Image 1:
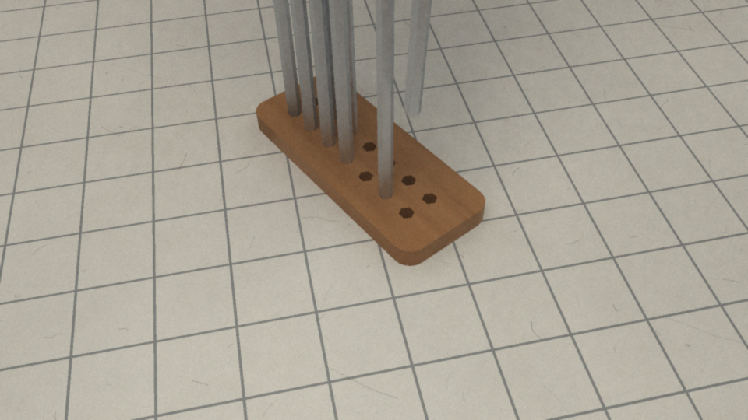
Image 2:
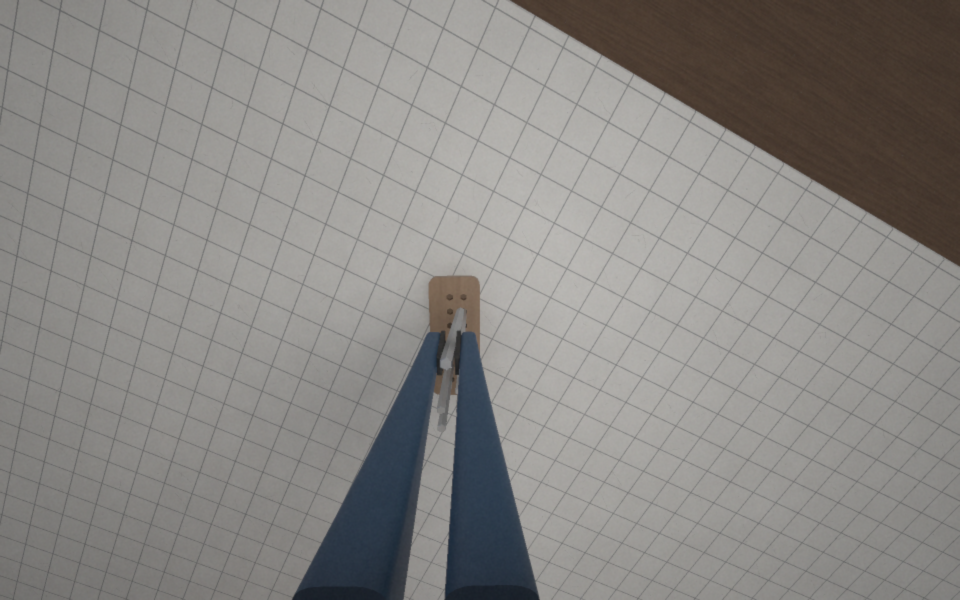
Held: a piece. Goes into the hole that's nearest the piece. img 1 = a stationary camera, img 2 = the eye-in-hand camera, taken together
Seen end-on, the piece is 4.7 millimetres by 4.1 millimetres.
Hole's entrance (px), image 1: (406,212)
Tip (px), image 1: (412,112)
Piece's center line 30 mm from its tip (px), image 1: (420,16)
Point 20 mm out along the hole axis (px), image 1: (407,167)
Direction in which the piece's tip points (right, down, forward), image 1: [-0.03, 0.65, 0.76]
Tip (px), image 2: (460,311)
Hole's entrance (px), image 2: (463,297)
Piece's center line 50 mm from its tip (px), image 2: (453,336)
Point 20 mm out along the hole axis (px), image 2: (462,303)
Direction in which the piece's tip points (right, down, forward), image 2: [0.02, -0.20, 0.98]
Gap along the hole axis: 40.8 mm
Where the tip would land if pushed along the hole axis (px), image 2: (462,296)
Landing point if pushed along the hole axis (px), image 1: (408,212)
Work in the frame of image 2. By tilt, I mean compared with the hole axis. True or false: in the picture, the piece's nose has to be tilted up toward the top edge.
True
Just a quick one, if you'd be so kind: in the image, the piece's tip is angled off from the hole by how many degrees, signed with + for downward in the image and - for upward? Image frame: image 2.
+2°
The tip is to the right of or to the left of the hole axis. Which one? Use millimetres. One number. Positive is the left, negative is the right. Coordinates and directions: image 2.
0.5
